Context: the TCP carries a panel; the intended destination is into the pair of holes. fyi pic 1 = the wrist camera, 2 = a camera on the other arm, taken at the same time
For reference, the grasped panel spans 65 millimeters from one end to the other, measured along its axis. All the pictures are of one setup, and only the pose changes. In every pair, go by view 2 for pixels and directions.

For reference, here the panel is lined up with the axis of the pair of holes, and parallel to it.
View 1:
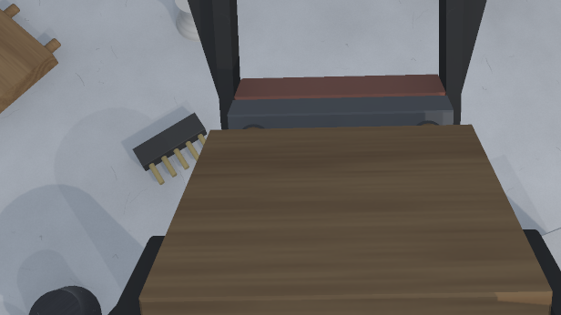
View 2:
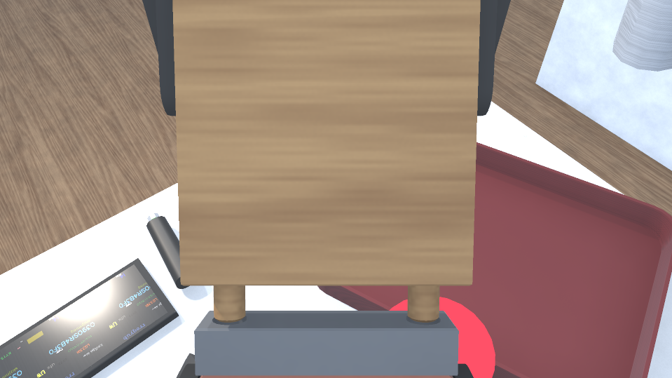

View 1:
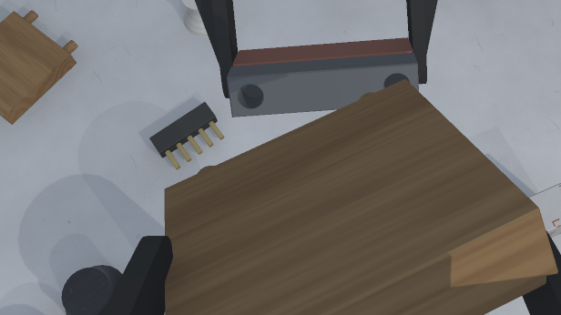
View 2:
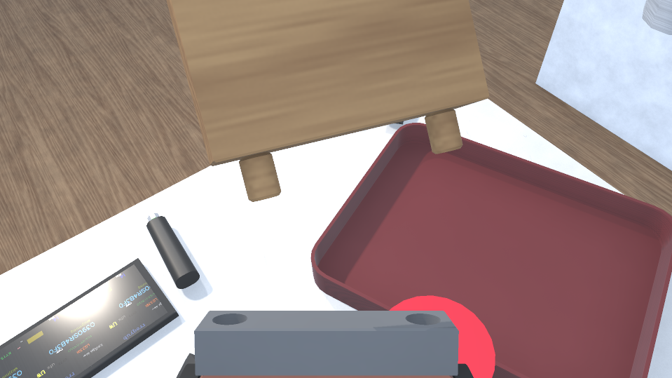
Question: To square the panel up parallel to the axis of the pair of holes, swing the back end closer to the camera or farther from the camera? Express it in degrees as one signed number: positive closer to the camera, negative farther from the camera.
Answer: 0
